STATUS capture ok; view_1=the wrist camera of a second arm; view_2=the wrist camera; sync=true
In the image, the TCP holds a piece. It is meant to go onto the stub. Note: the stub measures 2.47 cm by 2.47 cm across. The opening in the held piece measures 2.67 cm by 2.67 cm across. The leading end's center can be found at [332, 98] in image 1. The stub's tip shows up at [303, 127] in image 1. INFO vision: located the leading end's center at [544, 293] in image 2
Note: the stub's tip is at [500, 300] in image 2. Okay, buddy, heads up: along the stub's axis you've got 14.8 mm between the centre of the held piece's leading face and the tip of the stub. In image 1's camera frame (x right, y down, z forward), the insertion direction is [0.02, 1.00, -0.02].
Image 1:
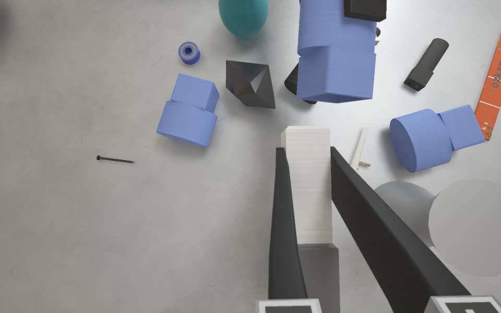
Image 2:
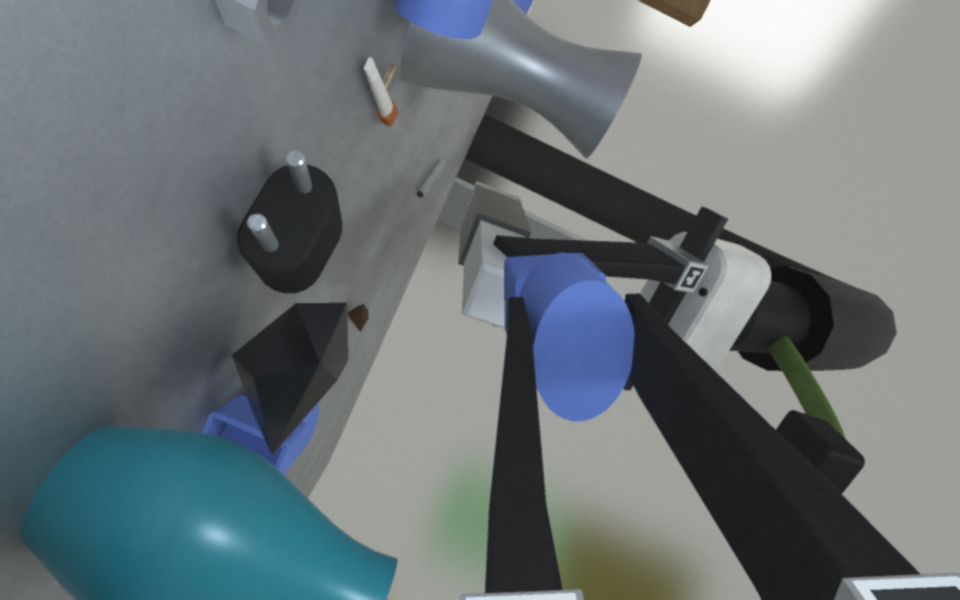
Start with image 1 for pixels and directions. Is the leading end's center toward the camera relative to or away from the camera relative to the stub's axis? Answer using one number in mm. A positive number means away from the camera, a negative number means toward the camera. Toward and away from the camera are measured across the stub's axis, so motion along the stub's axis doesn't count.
-7.8

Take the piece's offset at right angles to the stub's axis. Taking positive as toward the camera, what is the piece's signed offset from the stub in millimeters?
+7.8 mm

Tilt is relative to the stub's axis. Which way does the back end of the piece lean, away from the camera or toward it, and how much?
Toward the camera, 4 degrees.

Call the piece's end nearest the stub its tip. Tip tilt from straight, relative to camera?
4° away from the camera.

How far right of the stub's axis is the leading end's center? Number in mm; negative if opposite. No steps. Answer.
16.8

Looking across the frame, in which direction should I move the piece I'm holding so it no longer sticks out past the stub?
To the left.

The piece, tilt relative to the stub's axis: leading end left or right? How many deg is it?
Left, 5 degrees

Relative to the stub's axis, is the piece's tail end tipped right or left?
Right

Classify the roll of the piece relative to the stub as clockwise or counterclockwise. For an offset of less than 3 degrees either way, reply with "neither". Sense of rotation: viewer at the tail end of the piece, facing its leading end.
Counterclockwise

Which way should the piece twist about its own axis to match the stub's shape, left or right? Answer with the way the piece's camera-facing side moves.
Left

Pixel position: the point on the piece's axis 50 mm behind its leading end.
[339, 7]

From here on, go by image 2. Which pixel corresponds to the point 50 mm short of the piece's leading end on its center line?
[582, 353]

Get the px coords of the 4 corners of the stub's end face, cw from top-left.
[485, 270], [533, 287], [513, 329], [467, 314]

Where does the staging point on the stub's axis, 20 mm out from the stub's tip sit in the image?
[502, 322]

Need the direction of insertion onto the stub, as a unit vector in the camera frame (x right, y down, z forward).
[-0.01, -0.40, 0.92]

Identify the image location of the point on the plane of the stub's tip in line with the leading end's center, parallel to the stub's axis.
[539, 279]

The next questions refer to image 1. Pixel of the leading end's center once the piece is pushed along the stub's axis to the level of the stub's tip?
[333, 125]
